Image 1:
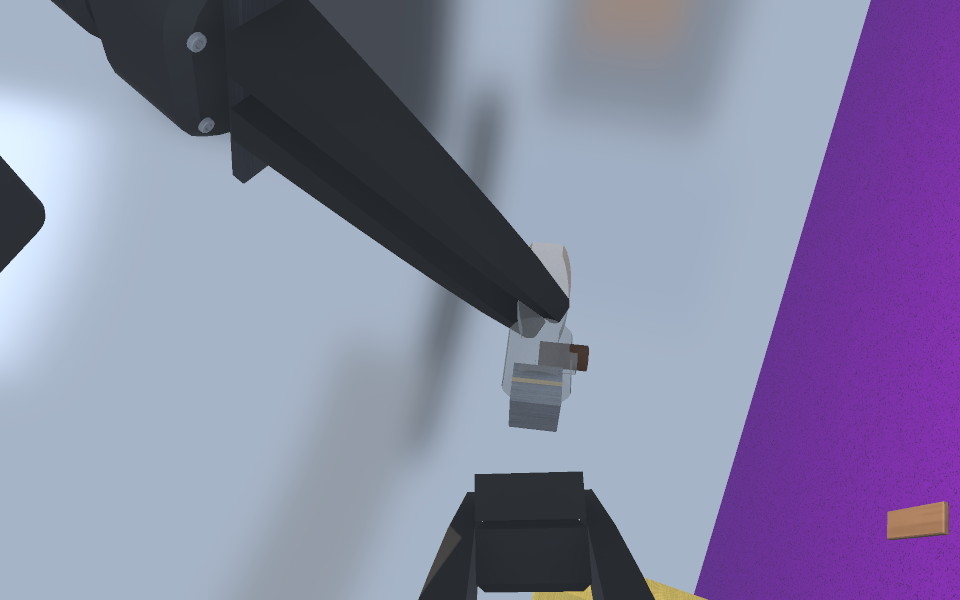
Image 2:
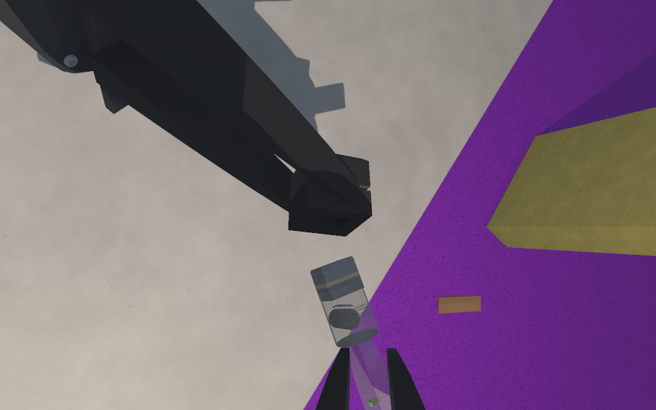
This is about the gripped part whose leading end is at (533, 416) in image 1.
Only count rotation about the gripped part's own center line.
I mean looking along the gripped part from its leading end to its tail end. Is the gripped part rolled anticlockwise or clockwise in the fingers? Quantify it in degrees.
Anticlockwise, 26°
